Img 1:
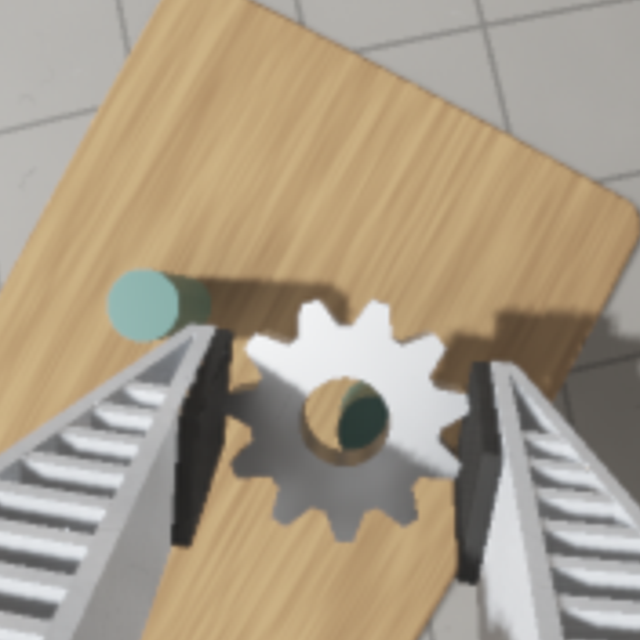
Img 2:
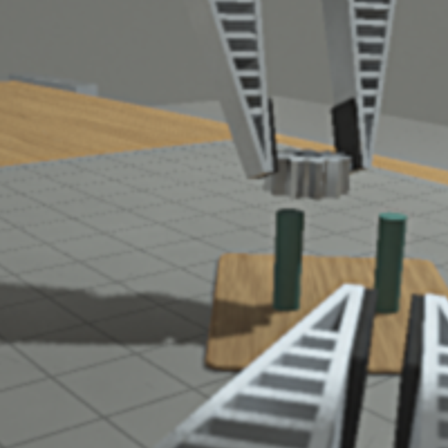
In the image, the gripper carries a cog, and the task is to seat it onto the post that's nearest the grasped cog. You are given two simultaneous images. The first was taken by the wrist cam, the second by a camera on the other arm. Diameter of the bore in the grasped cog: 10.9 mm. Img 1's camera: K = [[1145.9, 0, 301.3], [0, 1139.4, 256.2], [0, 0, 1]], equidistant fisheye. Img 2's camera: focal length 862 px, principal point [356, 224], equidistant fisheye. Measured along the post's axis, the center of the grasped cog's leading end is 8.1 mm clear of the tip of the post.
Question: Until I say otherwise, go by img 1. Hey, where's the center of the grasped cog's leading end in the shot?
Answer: [347, 409]

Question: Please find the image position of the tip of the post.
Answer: [373, 431]

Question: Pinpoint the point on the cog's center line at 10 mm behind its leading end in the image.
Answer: [345, 419]

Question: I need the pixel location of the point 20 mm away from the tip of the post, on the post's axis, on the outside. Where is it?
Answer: [376, 450]

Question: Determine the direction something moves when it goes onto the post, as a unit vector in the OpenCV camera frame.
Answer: [0.05, 0.04, 1.00]

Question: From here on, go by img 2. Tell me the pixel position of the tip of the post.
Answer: [290, 212]

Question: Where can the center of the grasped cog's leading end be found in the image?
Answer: [306, 191]

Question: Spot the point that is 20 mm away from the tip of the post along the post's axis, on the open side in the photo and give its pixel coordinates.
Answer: [293, 156]

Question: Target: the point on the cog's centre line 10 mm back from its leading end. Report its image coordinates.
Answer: [307, 163]

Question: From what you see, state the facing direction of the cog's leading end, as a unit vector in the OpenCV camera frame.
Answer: [-0.06, 0.97, 0.23]

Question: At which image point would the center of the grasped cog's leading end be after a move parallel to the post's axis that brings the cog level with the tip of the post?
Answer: [304, 213]

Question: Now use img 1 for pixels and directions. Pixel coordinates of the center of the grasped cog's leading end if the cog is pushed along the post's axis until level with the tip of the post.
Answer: [348, 404]

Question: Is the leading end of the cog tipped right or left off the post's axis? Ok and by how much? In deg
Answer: Right, 1 deg

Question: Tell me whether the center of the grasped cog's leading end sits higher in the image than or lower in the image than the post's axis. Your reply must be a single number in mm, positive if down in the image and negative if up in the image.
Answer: -3.9

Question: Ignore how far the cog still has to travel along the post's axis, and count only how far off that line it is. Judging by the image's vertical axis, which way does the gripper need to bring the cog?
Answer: Down

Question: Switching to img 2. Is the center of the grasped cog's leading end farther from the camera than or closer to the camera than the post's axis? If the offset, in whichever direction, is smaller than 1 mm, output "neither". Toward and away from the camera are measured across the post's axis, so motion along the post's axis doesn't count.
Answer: Closer

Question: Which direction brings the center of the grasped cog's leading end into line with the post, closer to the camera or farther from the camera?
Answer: Farther

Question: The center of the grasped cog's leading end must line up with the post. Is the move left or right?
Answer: Left
